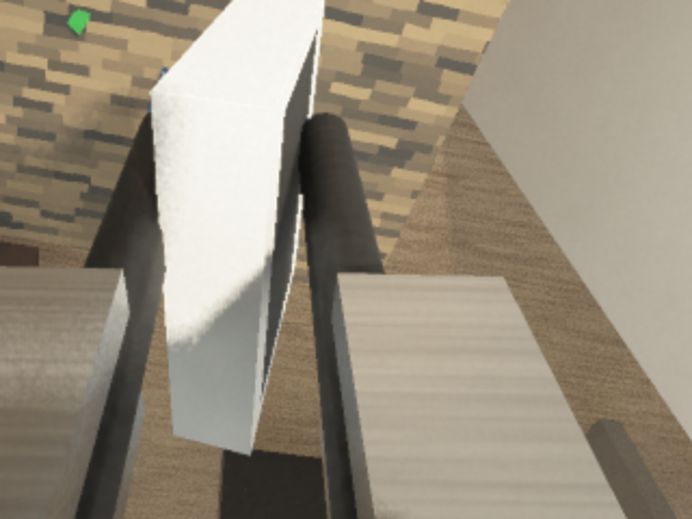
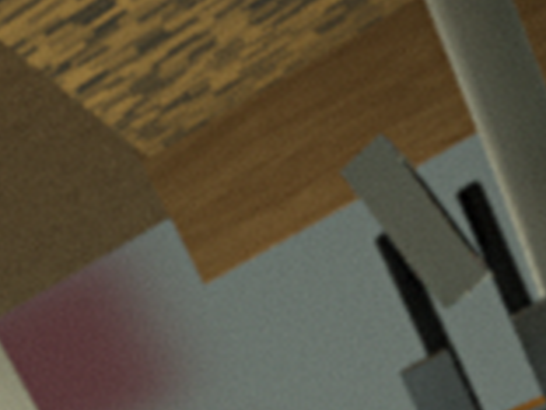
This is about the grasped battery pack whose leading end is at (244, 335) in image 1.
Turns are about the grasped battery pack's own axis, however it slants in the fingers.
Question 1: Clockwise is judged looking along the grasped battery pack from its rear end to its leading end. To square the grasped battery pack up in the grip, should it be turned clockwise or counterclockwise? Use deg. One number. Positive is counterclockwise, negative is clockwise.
12

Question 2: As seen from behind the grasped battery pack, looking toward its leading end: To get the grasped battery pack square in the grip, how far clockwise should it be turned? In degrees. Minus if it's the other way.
-12

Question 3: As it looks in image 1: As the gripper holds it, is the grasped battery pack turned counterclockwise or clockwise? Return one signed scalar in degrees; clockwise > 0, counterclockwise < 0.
12

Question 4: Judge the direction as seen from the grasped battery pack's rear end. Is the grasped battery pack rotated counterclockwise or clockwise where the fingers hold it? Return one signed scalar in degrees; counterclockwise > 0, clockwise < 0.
-12
